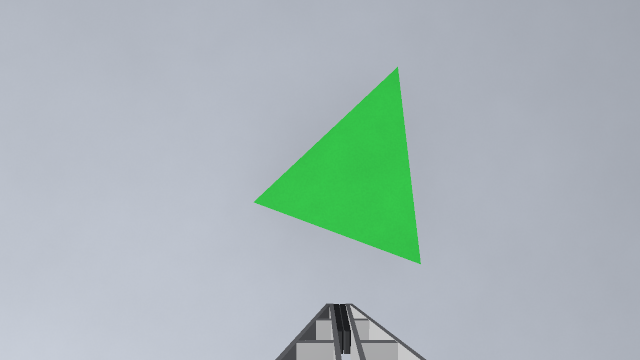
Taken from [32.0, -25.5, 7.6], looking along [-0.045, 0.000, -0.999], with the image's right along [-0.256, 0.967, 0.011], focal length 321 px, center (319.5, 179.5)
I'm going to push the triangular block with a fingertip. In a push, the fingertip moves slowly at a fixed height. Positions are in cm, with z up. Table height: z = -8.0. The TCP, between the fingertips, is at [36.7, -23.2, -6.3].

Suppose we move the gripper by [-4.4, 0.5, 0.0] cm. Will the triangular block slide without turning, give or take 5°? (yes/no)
no

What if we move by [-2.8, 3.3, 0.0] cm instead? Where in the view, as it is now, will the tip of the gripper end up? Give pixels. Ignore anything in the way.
[430, 269]

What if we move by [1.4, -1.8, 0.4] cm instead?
[289, 340]
